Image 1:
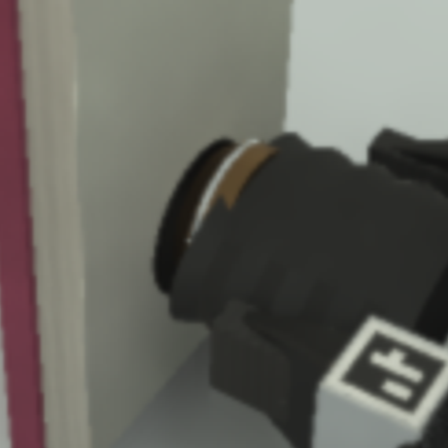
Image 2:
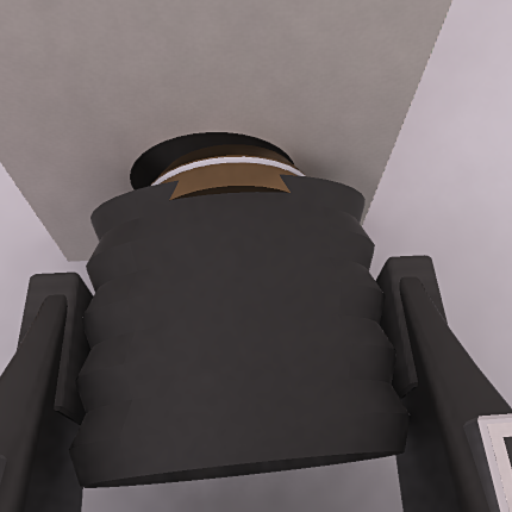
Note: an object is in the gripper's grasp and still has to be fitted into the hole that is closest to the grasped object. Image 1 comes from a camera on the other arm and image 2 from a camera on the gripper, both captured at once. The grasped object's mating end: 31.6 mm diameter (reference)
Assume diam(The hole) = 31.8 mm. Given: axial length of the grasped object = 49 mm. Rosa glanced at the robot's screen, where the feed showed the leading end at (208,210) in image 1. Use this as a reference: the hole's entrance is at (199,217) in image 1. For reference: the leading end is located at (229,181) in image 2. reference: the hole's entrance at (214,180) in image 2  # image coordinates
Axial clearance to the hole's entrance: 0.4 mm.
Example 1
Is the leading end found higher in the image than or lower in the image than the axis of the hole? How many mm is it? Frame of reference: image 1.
Higher, 1.9 mm
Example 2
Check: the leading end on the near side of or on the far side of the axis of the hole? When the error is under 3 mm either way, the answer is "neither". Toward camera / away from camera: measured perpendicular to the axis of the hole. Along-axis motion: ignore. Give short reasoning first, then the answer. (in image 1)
Image 1: leading end at (208,210), hole at (199,217)
Image 2: leading end at (229,181), hole at (214,180)
Let g be the gap along the axis, d the offset away from image 1's camera, and s the offset downward in image 1
s ≈ -1.9 mm
In image 1 it looks 1.2 mm out along the axis: 0.92 g + 0.39 d = 1.2
In image 2 it looks 2.8 mm across the axis (right is positive): 0.73 d - 0.69 s = 2.8
Solving: g = 0.4 mm, d = 2.0 mm
Answer: neither
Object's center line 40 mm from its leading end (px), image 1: (399,289)
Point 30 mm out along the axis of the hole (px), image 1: (339,277)
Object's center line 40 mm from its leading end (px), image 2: (242,405)
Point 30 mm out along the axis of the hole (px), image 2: (217,337)
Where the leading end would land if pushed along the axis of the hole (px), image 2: (229,179)
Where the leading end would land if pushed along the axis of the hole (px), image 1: (207,209)
